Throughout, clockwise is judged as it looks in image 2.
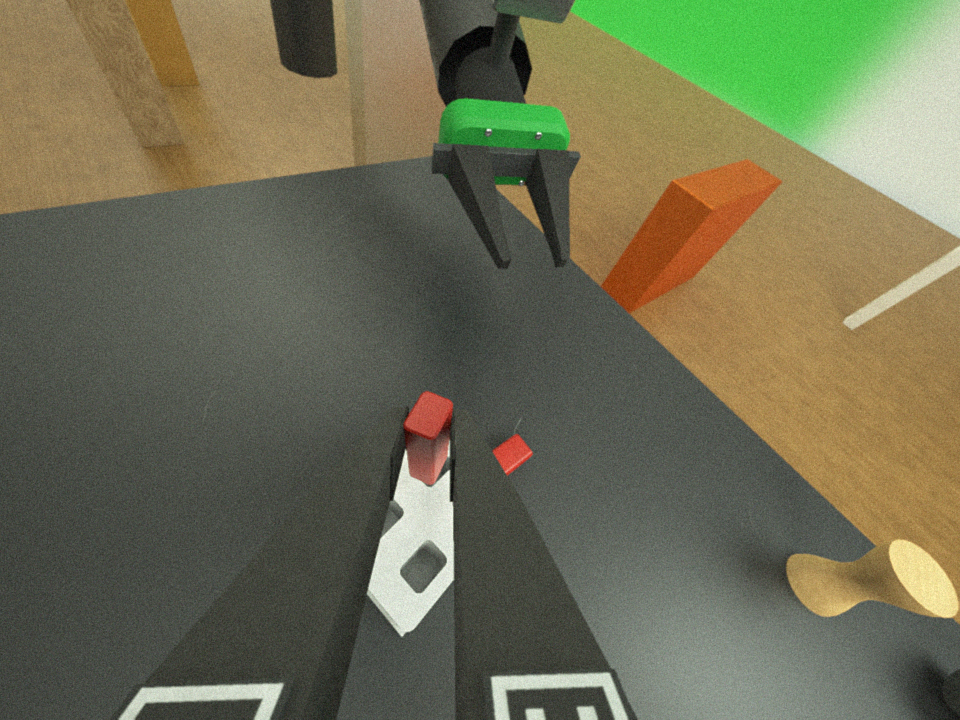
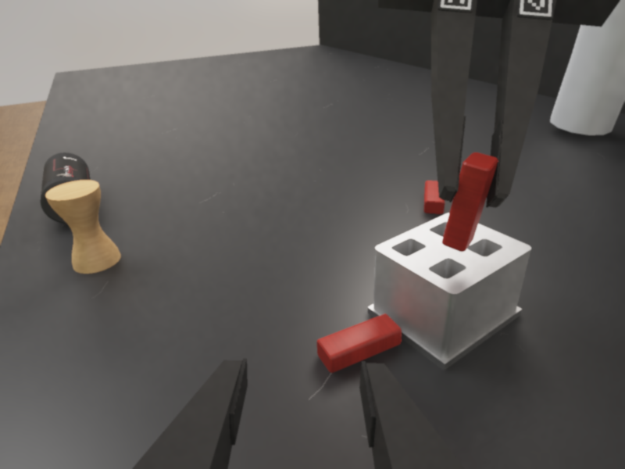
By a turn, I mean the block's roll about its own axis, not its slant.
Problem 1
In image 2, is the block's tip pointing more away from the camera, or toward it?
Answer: away

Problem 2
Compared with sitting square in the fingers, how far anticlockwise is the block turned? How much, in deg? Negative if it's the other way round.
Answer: -22.7
